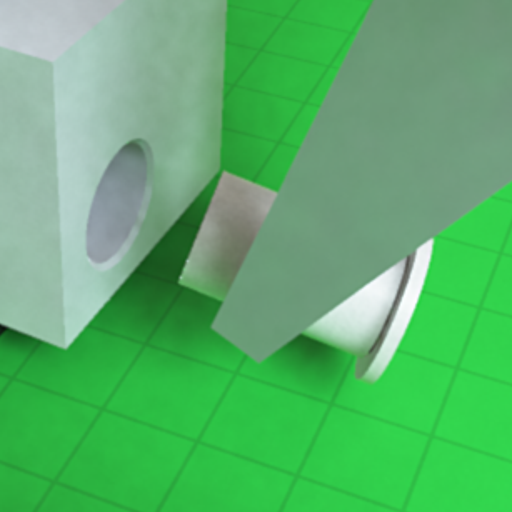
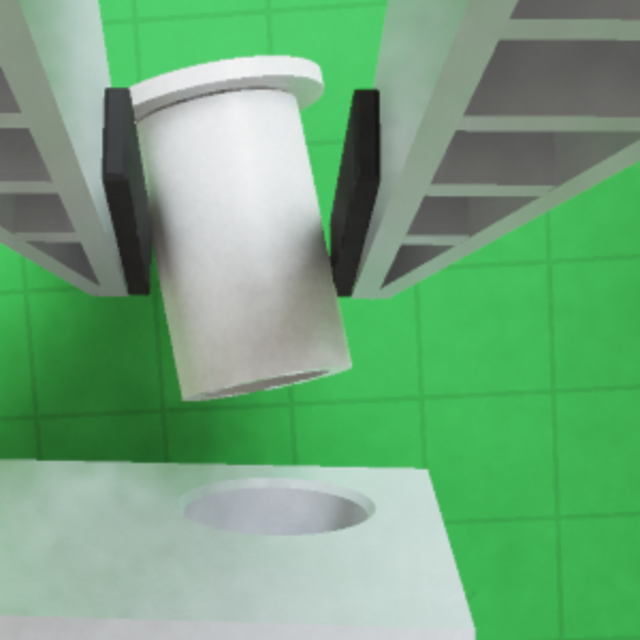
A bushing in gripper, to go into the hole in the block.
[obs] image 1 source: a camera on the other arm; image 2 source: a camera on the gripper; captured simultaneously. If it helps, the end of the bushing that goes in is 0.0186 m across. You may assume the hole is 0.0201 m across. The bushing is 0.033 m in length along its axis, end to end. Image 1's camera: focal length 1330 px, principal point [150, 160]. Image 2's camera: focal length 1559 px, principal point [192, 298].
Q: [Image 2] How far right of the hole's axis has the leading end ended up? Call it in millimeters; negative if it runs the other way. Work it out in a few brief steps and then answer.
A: Leading end at [267, 383], hole at [275, 504]
Gap along the axis ≈ 13.5 mm
Pushed straight in, it lands at [265, 504]
Its miss has a component of 9.7 px left
Scale that way ≈ 9.16 px/mm
Offset = 9.7 / 9.16 = 1.1 mm
Answer: -1.1
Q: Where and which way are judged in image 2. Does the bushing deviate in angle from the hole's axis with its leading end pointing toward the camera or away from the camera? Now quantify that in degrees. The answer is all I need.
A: Toward, 16°
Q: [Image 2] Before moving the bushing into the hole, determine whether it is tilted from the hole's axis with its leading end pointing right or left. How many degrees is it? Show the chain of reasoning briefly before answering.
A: Leading end at [267, 383]
30 mm back along its center line: [213, 118]
If it were straight, that would be at [270, 104]
The difference has a component of 58.7 px left
At about 9.28 px/mm, that's 58.7 / 9.28 = 6.3 mm
Its rear end leans asin(6.3 / 30) = 12° that way, so its leading end points right
Answer: Right, 12°
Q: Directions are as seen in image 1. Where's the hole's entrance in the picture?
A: [121, 204]
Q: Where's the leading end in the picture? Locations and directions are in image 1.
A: [200, 226]
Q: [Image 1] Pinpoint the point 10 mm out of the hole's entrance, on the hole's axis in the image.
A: [177, 224]
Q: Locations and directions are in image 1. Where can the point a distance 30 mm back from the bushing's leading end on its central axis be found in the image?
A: [382, 300]
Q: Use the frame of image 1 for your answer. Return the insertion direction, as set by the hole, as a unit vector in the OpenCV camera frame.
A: [-0.88, -0.28, 0.39]
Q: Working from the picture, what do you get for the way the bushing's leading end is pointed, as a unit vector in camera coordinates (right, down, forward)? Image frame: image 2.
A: [0.19, 0.97, -0.13]
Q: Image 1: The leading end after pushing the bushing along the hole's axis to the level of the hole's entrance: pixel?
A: [124, 201]
